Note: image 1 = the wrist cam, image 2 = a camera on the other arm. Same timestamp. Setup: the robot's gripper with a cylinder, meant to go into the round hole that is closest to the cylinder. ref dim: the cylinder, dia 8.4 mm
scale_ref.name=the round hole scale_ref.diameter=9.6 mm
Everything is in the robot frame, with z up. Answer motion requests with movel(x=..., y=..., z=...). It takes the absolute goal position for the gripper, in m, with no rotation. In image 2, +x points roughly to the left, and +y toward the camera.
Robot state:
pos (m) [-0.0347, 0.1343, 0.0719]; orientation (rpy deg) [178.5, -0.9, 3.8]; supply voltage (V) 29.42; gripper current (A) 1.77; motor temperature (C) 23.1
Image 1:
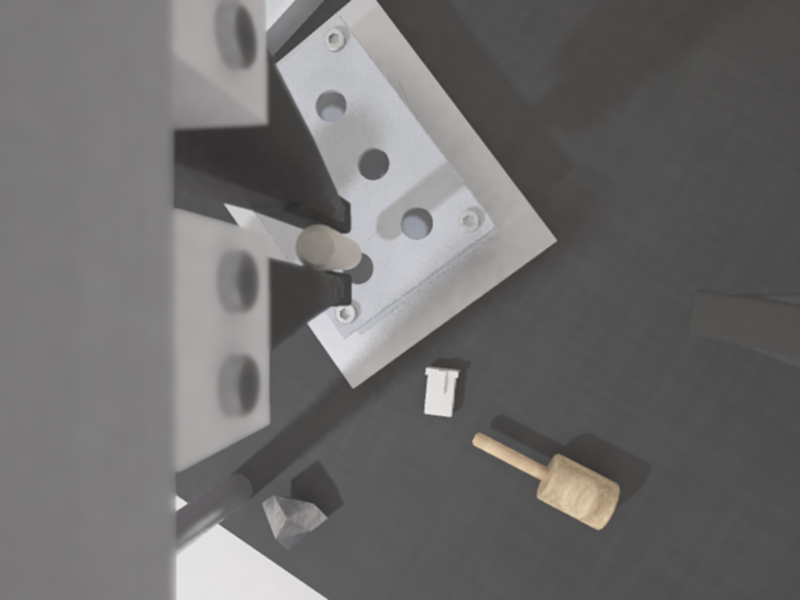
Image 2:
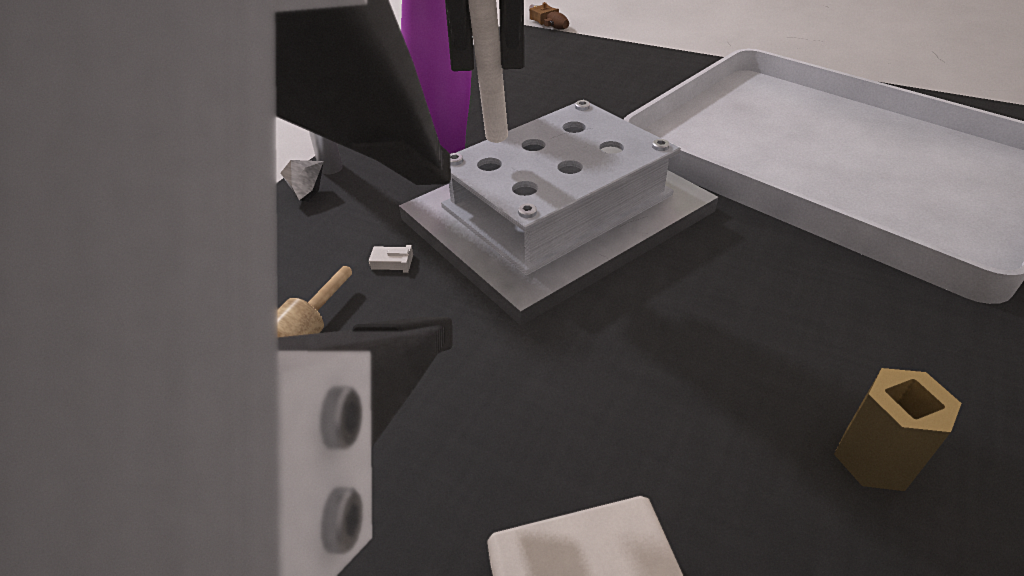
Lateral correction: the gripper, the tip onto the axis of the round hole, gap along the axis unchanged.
movel(x=-0.0312, y=0.1348, z=0.0719)

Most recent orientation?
[178.5, -0.9, 3.8]
